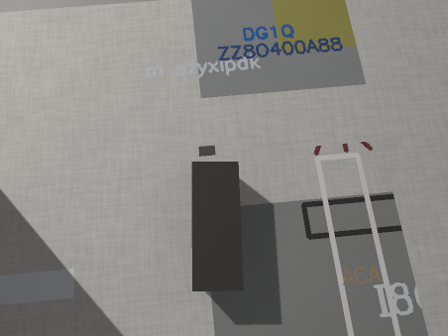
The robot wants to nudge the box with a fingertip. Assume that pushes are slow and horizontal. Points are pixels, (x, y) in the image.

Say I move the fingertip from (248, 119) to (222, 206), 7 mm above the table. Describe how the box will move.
It slides along with almost no turn.
